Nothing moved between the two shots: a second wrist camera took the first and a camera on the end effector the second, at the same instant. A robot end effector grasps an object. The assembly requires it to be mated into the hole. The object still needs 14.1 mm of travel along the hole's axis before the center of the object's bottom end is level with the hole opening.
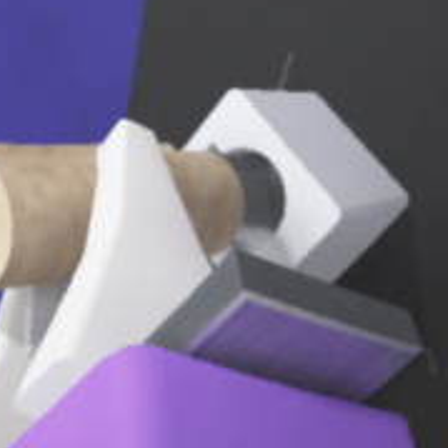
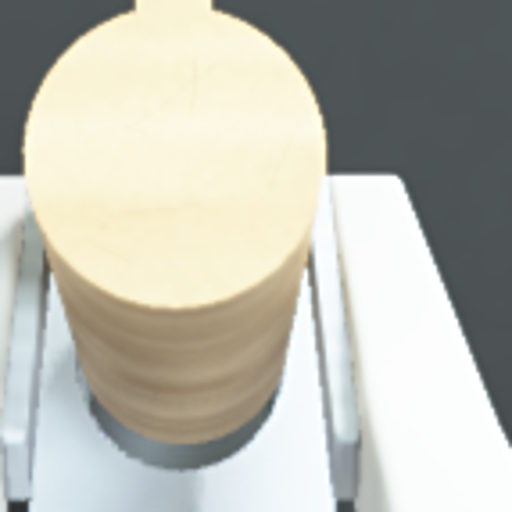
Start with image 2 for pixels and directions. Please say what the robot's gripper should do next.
It's lined up and straight, so guide it straight in.
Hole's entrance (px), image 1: (241, 199)
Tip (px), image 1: (199, 203)
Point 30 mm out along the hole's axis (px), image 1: (143, 209)
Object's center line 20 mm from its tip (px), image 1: (128, 211)
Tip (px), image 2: (182, 325)
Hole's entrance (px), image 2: (180, 355)
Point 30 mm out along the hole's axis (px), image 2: (180, 284)
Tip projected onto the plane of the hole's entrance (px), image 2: (182, 356)
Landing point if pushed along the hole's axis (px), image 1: (242, 198)
